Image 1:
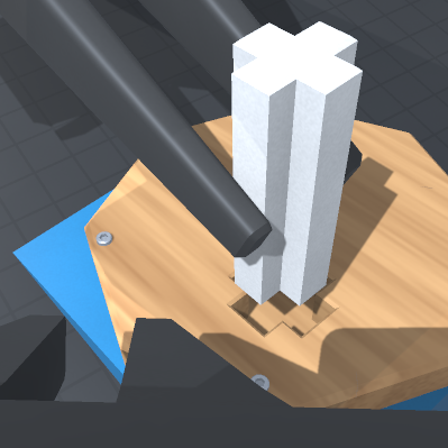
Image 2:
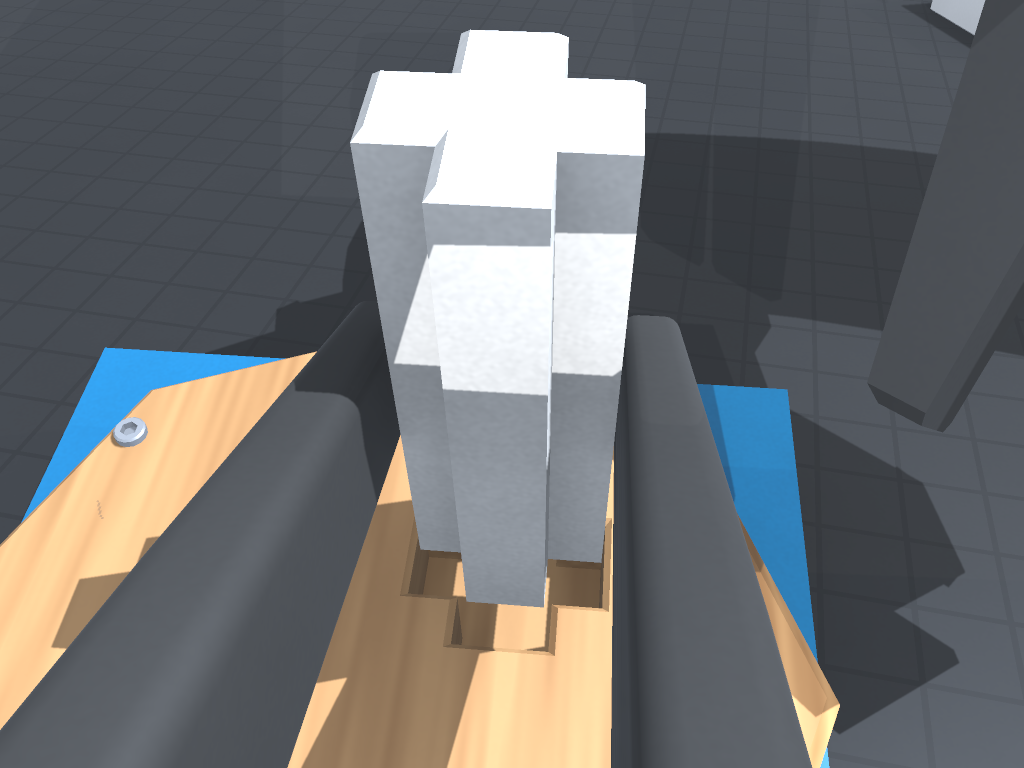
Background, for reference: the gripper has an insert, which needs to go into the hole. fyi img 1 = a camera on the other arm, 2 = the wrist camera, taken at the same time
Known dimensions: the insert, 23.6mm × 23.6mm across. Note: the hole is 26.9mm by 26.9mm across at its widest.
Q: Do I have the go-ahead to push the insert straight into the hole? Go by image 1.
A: Yes. It's lined up and straight, so guide it straight in.
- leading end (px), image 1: [279, 271]
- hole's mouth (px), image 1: [282, 291]
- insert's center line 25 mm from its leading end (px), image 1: [284, 206]
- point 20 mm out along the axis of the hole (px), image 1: [286, 244]
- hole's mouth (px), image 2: [508, 555]
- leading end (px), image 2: [513, 527]
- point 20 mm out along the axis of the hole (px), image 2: [506, 475]
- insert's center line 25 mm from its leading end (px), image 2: [510, 413]
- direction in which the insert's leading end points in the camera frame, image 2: [0.02, 0.64, 0.77]
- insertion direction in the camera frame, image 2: [0.01, 0.64, 0.77]
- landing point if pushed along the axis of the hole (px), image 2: [514, 561]
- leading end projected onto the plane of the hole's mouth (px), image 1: [277, 291]
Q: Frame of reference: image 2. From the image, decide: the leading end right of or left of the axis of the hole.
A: right
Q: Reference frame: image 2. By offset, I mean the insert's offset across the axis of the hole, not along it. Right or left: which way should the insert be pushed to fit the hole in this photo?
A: It should be pushed to the left.
